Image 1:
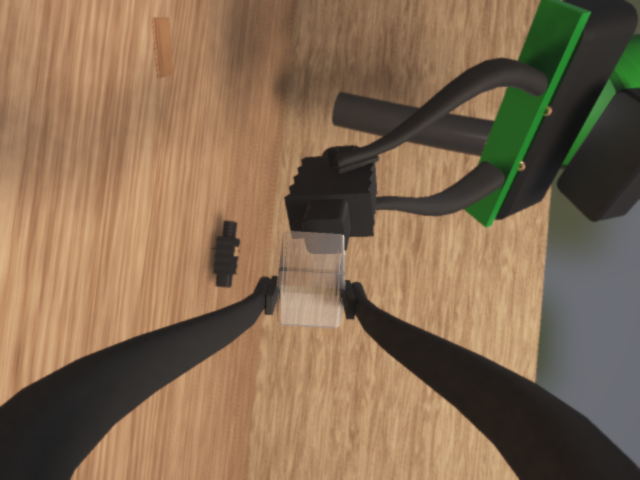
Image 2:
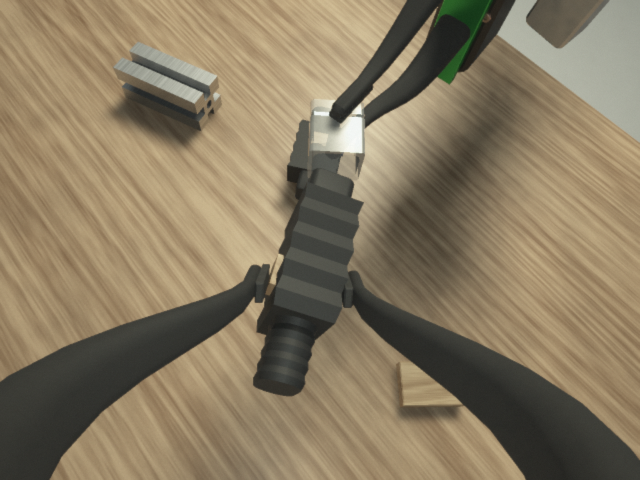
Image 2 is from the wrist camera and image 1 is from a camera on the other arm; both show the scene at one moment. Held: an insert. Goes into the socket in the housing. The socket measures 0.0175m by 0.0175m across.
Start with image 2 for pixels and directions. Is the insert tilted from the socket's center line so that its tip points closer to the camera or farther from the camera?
Farther

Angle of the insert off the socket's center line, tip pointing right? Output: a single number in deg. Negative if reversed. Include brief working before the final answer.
Tip at (329,184)
50 mm back along its center line: (296,310)
If it were straight, that would be at (327,320)
The difference has a component of 30.6 px left
At about 3.15 px/mm, that's 30.6 / 3.15 = 9.7 mm
Its tail end leans asin(9.7 / 50) = 11° that way, so its tip points right
So: 11

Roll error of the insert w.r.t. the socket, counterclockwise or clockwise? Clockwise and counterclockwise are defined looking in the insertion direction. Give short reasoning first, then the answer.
Across its tip, its midline runs from (310,177) to (348,191)
Matched to the socket, that would run from (309,180) to (349,189)
So it's rolled about 12° clockwise
So: Clockwise

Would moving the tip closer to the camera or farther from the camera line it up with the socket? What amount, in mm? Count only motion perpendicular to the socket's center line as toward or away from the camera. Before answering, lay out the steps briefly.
Image 2: tip at (329,184), socket at (334,166)
Image 1: tip at (324,237), socket at (312,253)
Let g be the gap along the axis, d the offset away from image 2's camera, and s the offset to the right in image 2
s ≈ -1.9 mm
In image 2 it looks 6.6 mm out along the axis: 0.86 g + 0.51 d = 6.6
In image 1 it looks 4.1 mm across the axis (right is positive): -1.0 d + 0.1 s = 4.1
Solving: g = 10.2 mm, d = -4.3 mm
So: 4.3 mm farther

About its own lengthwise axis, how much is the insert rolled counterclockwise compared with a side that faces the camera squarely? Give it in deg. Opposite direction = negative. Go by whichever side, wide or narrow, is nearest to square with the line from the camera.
-9

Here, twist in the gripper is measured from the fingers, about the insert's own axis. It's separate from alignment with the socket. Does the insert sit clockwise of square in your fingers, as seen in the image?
Yes
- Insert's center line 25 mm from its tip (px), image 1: (332,204)
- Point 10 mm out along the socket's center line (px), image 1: (313,232)
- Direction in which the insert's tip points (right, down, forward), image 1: [-0.14, 0.55, -0.82]
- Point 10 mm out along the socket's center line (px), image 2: (334,189)
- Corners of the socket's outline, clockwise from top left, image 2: (313,152), (361,155), (354,178), (311,176)
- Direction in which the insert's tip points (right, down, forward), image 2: [0.22, -0.85, 0.49]
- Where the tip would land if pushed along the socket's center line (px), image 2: (329,160)
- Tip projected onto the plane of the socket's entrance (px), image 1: (323,258)

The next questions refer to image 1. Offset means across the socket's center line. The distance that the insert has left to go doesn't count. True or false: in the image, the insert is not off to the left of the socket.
True

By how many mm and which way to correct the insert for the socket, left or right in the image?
4.1 mm left

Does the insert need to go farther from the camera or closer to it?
Closer to the camera, by 2.4 mm.

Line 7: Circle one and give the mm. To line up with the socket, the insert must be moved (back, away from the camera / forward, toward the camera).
Forward, toward the camera, 2.4 mm
